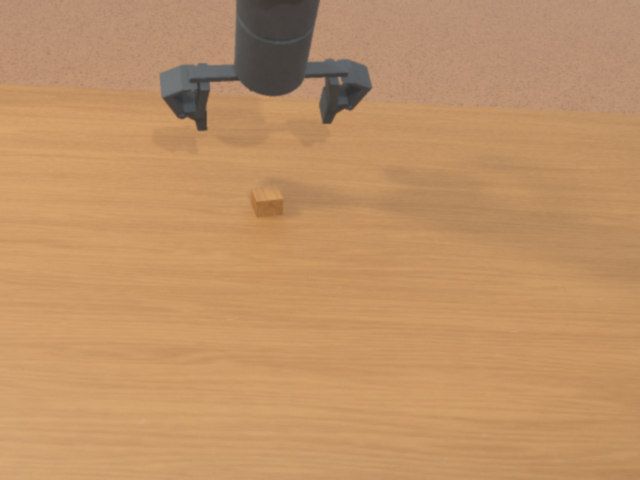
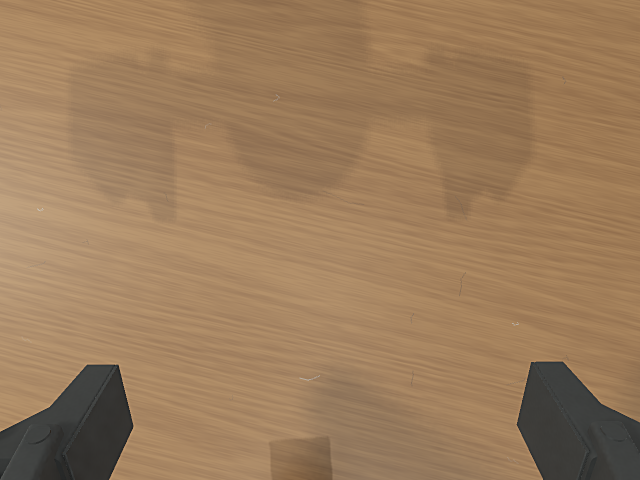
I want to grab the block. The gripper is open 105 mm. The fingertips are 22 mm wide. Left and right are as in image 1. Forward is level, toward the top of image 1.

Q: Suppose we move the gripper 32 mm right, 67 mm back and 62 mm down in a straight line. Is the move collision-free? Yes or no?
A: No
